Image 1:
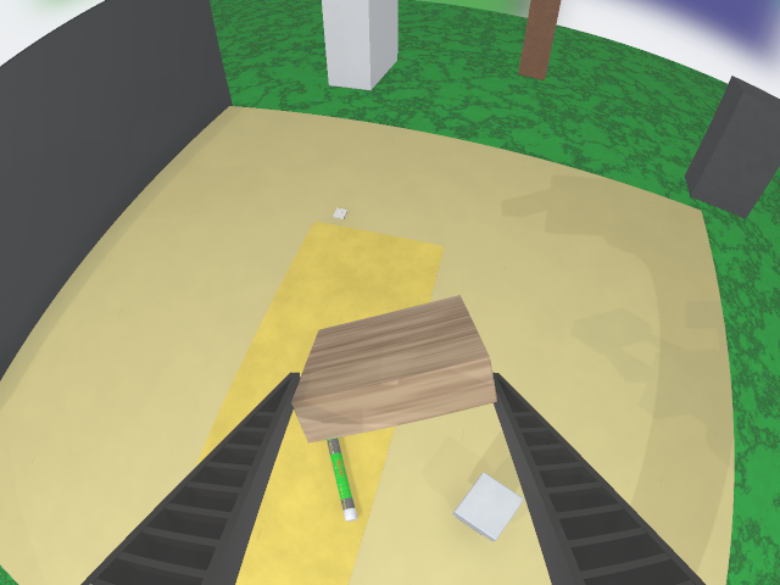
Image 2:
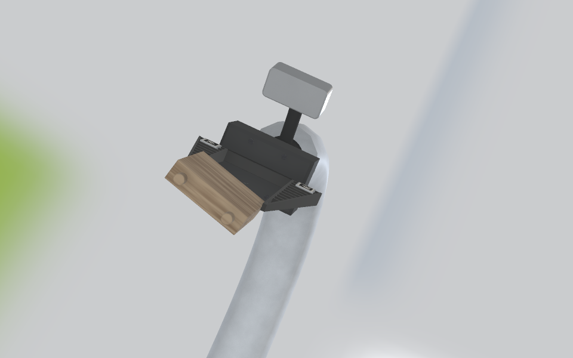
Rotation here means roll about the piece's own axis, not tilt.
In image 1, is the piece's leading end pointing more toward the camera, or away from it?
away
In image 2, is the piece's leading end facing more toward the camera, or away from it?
toward
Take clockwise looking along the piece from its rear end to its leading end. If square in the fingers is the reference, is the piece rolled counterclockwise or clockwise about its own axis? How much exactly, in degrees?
15° counterclockwise
